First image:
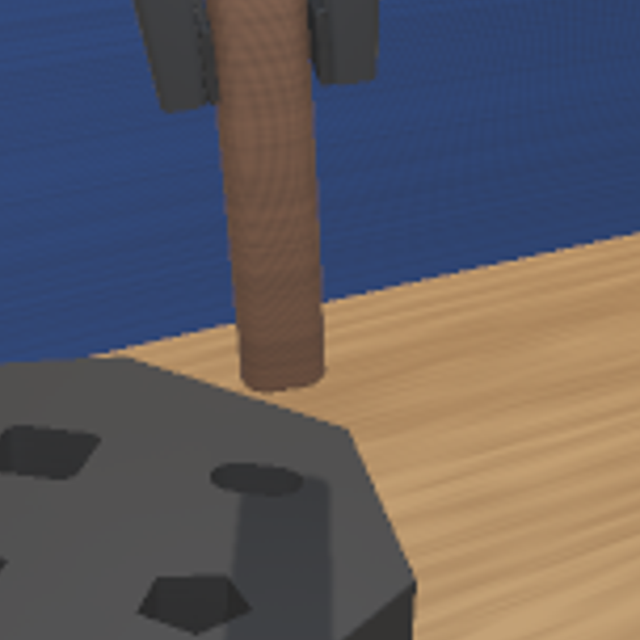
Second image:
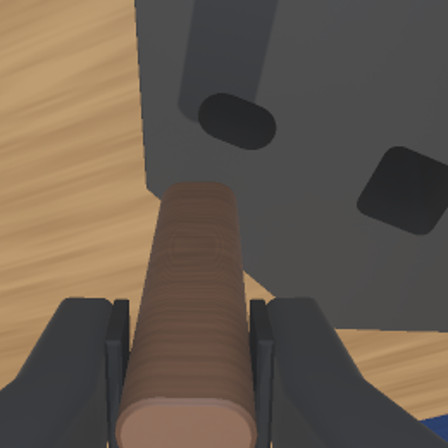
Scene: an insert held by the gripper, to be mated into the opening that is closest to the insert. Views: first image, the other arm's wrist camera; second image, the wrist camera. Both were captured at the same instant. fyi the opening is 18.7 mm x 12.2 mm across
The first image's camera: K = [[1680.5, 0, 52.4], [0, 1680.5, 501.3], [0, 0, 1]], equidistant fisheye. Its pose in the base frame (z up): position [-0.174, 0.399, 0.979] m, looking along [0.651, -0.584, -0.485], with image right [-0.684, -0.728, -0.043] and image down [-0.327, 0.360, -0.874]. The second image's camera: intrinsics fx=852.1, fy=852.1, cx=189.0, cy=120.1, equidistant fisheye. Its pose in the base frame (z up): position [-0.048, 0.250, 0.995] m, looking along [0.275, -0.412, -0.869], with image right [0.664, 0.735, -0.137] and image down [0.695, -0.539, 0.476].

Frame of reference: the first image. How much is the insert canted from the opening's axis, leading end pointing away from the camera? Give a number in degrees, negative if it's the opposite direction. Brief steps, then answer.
If it were straight, the insert would be seen about 65° from end-on
It's seen about 47° from end-on
Its back end leans 65 - 47 = 18° towards the camera, so its leading end points away from the camera
Final answer: 18
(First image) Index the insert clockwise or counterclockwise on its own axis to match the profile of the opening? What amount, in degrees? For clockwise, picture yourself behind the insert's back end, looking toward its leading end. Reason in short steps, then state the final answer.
Across its leading end, its midline runs from (245, 381) to (321, 369)
Matched to the opening, that would run from (246, 371) to (320, 379)
So it's rolled about 22° counterclockwise
Final answer: 22° clockwise
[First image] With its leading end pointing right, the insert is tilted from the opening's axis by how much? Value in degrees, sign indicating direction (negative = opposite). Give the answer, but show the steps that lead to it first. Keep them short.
Leading end at (283, 375)
50 mm back along its center line: (269, 170)
If it were straight, that would be at (286, 132)
The difference has a component of 17.0 px left
At about 5.47 px/mm, that's 17.0 / 5.47 = 3.1 mm
Its back end leans asin(3.1 / 50) = 4° that way, so its leading end points right
Final answer: 4
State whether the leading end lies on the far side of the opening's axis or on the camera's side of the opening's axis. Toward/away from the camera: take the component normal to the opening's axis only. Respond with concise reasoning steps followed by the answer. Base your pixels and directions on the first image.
The first image: leading end at (283, 375), opening at (256, 479)
The second image: leading end at (198, 203), opening at (237, 122)
Let g be the gap along the axis, d the offset away from the first image's camera, and s the offset to the right in the first image
s ≈ 4.9 mm
In the first image it looks 20.6 mm out along the axis: 0.88 g + 0.47 d = 20.6
In the second image it looks 19.4 mm out along the axis: 0.49 g + 0.87 d - 0.01 s = 19.4
Solving: g = 16.4 mm, d = 13.1 mm
Final answer: far side
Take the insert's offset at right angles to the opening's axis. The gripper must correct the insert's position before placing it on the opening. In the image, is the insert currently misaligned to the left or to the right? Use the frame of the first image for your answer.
To the right
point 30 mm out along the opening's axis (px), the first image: (258, 338)
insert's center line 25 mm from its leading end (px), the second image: (196, 241)
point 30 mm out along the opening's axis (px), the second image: (223, 193)
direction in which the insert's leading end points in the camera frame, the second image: [0.03, -0.20, 0.98]
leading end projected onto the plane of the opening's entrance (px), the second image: (207, 165)
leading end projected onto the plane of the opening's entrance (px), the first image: (281, 449)
